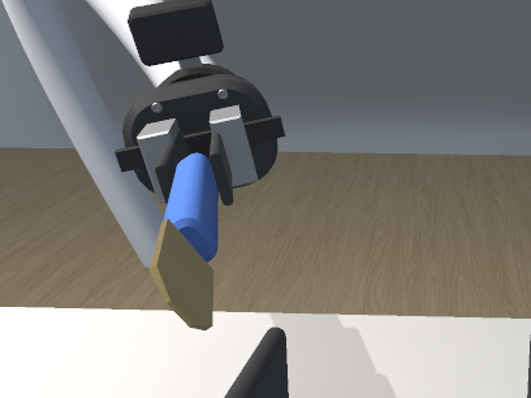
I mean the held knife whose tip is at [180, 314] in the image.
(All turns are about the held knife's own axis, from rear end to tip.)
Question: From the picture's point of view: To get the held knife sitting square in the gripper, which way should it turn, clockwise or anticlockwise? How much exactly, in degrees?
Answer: clockwise, 22 degrees
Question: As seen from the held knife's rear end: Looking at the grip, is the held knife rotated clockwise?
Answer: yes
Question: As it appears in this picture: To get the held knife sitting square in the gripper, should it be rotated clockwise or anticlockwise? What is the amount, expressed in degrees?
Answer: clockwise, 22 degrees
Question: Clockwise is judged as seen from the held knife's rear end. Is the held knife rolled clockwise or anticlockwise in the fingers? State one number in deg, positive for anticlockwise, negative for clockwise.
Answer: -22
